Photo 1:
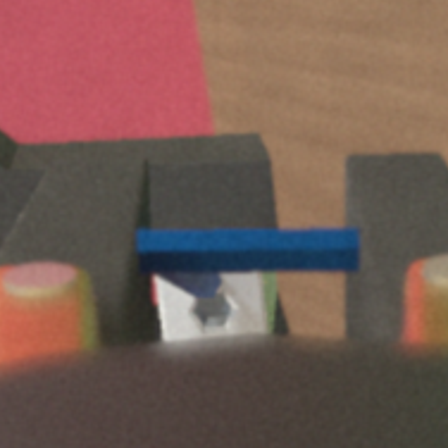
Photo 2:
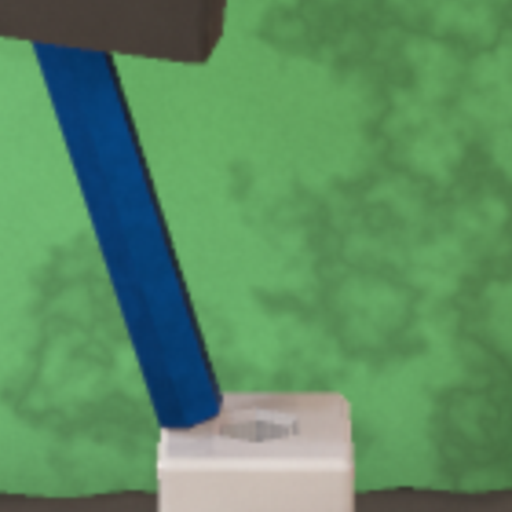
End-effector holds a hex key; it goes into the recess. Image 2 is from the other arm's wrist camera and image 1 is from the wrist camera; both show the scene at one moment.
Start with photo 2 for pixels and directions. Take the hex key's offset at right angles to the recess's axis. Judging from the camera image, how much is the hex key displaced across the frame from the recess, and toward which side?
3.1 mm toward the left

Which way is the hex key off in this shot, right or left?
It's off to the left.

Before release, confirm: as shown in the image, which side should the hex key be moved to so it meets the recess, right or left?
Right

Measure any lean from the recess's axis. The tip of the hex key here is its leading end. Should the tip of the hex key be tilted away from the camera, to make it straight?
Yes

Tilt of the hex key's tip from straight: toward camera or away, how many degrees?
Toward, 2°

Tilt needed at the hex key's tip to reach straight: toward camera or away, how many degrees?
Away, 2°

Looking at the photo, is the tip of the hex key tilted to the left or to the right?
To the right.

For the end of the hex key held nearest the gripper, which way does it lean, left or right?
left
